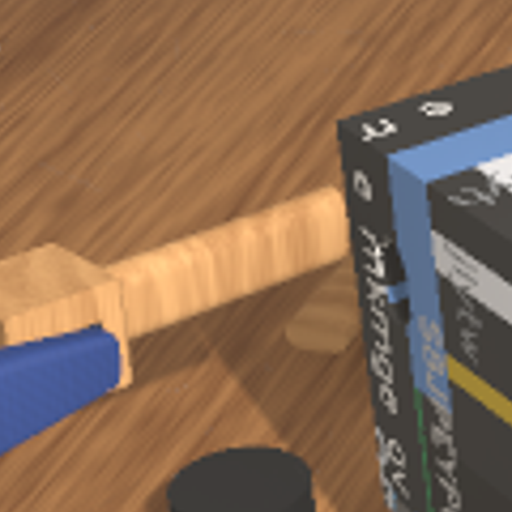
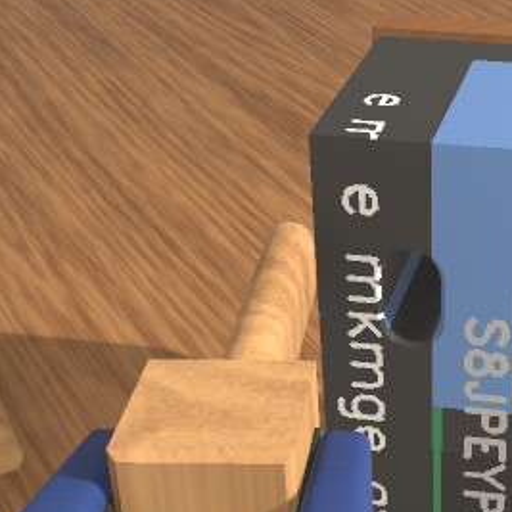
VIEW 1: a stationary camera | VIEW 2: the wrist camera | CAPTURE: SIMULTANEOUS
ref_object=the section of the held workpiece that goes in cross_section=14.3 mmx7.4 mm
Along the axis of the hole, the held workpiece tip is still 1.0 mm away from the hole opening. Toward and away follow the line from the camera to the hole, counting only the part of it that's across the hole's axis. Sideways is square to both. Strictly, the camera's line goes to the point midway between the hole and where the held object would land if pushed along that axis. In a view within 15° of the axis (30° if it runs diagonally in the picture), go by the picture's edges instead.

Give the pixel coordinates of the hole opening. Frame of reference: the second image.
(410, 299)
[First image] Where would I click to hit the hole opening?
(393, 282)
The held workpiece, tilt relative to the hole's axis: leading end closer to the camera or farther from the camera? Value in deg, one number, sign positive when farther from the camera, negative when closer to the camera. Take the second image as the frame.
+7
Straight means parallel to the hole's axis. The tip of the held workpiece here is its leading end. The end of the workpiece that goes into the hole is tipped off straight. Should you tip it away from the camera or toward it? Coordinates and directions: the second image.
toward
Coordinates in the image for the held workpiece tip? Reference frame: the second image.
(291, 264)
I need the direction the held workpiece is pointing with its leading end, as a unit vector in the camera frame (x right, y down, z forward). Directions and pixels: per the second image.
[0.01, -0.50, 0.87]
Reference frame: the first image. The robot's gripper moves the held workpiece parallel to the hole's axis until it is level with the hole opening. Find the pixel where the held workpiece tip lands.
(339, 221)
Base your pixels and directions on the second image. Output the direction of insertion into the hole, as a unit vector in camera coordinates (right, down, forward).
[0.16, -0.54, 0.83]
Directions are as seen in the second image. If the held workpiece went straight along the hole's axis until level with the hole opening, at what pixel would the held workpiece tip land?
(293, 261)
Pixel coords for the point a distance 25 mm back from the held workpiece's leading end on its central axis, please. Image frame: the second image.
(269, 335)
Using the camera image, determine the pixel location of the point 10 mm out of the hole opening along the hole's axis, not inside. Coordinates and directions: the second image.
(397, 330)
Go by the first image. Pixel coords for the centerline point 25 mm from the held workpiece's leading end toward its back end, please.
(221, 265)
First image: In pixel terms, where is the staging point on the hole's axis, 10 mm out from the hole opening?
(343, 300)
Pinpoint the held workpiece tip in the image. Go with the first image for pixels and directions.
(334, 222)
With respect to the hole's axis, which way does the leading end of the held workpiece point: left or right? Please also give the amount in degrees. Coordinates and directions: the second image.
7° left
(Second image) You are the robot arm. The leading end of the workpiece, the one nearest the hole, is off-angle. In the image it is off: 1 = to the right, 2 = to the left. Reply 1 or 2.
2
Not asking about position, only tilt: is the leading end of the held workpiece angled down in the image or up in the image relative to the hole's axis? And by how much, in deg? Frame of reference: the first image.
1° up
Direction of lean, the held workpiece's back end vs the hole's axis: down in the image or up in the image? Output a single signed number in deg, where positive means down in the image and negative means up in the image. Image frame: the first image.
+1
